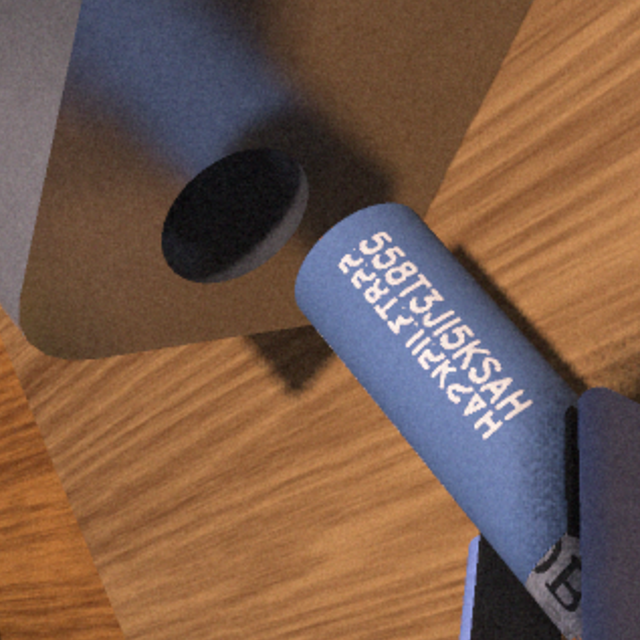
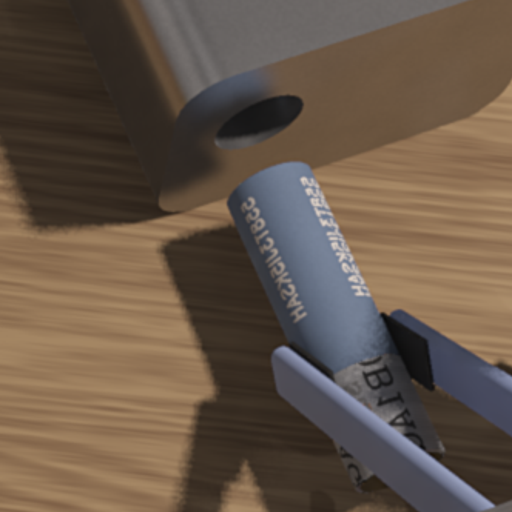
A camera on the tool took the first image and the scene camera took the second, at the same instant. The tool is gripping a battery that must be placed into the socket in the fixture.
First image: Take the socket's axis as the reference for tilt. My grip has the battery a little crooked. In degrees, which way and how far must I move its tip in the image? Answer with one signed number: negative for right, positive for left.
2°
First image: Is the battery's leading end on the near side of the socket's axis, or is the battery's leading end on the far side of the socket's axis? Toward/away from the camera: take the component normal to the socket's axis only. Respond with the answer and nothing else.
far side
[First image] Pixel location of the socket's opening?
[238, 218]
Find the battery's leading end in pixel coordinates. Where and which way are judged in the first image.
[358, 261]
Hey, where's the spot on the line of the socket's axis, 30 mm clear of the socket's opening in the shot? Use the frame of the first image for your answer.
[399, 401]
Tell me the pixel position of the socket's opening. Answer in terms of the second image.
[259, 122]
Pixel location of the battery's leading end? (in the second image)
[268, 186]
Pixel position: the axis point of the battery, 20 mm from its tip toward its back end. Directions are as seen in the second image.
[307, 270]
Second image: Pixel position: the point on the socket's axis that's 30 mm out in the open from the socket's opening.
[321, 252]
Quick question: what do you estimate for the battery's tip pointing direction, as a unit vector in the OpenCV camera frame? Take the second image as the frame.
[-0.34, -0.87, 0.35]
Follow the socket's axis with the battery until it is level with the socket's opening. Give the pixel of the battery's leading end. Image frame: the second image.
[250, 150]
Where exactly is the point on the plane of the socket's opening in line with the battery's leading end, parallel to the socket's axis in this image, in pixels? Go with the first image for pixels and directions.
[316, 215]
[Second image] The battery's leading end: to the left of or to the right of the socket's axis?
left
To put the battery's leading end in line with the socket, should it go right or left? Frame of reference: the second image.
right
